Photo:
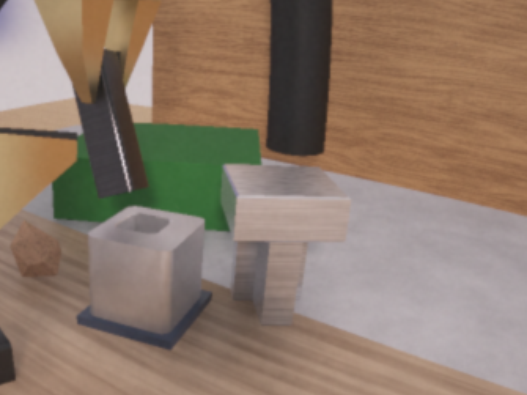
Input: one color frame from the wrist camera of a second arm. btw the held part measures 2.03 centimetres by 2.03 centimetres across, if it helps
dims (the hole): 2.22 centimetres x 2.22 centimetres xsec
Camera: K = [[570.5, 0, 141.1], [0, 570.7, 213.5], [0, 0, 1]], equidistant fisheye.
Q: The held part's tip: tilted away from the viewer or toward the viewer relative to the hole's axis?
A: toward
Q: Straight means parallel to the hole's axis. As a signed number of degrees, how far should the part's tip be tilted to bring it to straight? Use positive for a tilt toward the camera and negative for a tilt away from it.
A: -19°
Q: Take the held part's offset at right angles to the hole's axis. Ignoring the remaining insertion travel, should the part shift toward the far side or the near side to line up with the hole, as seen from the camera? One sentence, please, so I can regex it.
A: It should shift toward the near side.
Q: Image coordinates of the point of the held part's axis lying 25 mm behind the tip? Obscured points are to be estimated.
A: [112, 144]
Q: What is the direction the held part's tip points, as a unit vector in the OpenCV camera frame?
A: [0.23, 0.97, 0.03]
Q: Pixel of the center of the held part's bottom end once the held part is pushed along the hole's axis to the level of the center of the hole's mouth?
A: [124, 218]
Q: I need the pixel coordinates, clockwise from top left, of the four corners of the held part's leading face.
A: [96, 199], [132, 190], [150, 186], [116, 195]
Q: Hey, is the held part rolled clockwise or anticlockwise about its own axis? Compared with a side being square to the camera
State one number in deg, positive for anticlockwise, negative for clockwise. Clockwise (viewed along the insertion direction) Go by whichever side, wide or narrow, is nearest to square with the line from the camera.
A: -28
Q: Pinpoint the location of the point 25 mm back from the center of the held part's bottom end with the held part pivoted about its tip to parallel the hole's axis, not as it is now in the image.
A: [124, 143]
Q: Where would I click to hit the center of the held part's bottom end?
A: [124, 193]
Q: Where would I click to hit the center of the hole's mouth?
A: [143, 222]
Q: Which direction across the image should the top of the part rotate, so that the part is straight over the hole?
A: Right
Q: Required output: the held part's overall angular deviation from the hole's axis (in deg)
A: 23
